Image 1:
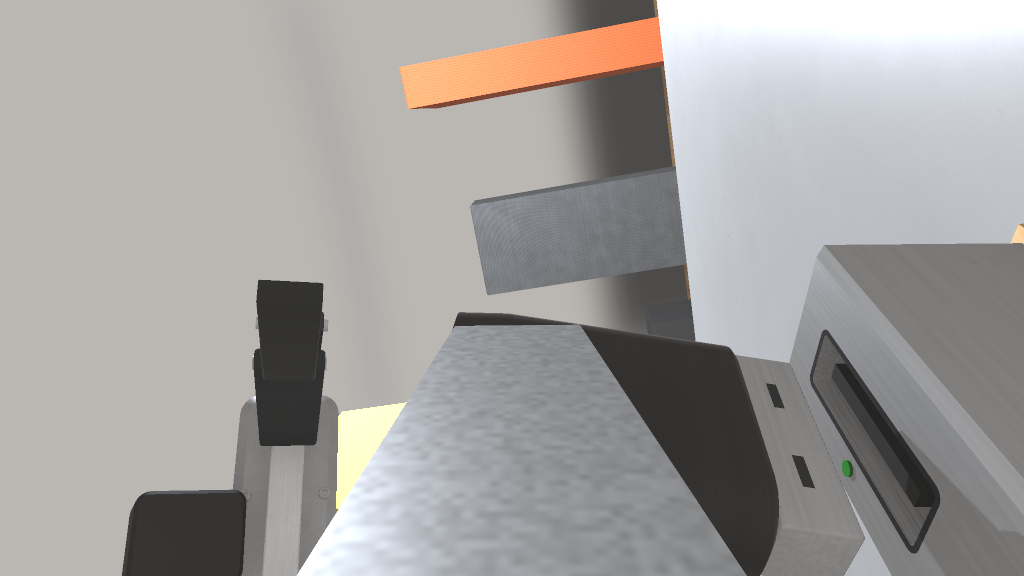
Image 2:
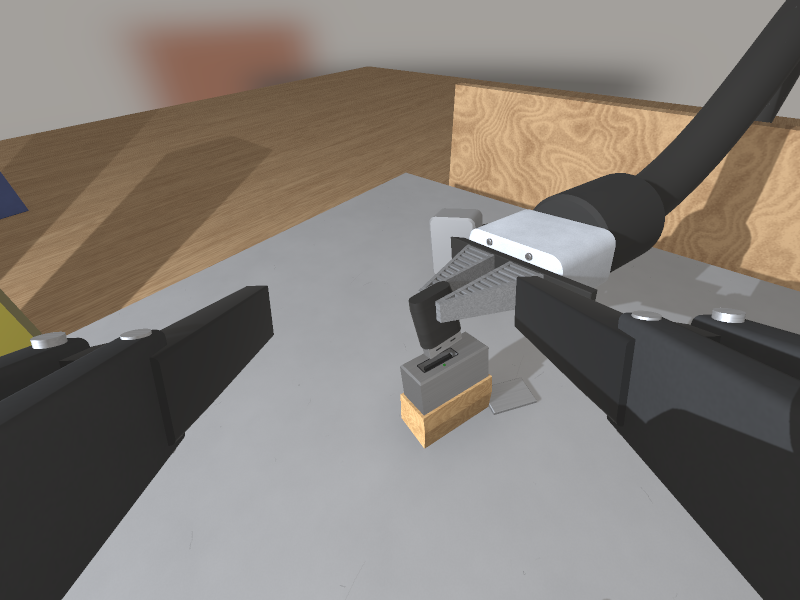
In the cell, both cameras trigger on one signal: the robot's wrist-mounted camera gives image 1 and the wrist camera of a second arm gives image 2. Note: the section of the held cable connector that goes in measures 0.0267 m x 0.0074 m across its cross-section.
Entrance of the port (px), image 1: (863, 427)
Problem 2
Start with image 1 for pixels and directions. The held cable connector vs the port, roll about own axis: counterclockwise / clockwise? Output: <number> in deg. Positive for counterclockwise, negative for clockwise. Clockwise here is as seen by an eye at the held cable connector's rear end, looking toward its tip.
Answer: 1
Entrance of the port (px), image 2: (437, 359)
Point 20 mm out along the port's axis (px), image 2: (436, 335)
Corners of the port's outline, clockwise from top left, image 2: (417, 365), (450, 348), (457, 353), (424, 372)
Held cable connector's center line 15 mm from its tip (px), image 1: (675, 440)
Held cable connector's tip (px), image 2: (443, 346)
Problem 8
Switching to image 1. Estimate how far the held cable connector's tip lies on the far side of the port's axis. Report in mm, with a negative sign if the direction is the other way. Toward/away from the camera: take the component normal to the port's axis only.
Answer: -4
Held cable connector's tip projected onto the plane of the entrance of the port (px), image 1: (885, 460)
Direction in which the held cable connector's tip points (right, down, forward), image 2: [0.26, 0.84, 0.47]
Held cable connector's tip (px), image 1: (811, 460)
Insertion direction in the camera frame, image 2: [0.11, 0.84, 0.53]
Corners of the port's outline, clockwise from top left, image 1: (825, 332), (937, 495), (912, 548), (811, 379)
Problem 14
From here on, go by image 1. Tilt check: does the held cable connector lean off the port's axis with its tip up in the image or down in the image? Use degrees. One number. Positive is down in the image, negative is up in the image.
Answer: 9
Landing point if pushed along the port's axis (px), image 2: (444, 356)
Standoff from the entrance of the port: 8 mm
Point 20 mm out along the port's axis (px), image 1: (692, 428)
